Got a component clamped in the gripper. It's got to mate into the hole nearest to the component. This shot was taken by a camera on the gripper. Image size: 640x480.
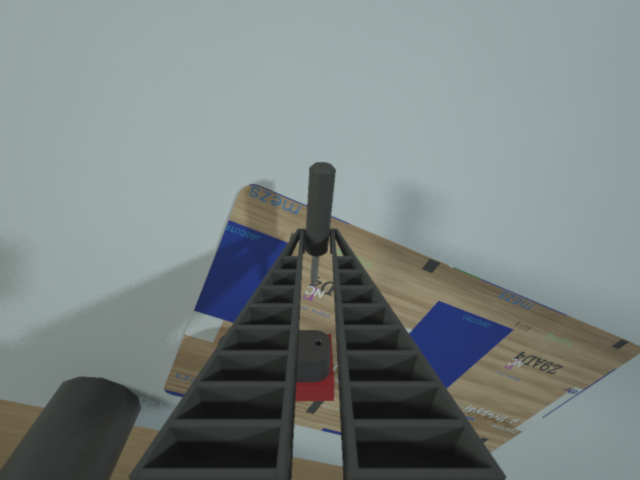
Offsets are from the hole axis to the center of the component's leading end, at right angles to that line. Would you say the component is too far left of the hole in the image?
Yes
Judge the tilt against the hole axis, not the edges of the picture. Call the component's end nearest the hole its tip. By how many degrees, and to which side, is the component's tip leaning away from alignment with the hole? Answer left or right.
3.9 degrees, left
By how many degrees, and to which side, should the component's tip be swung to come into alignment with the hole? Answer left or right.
3.9 degrees, right
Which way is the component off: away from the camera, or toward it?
toward
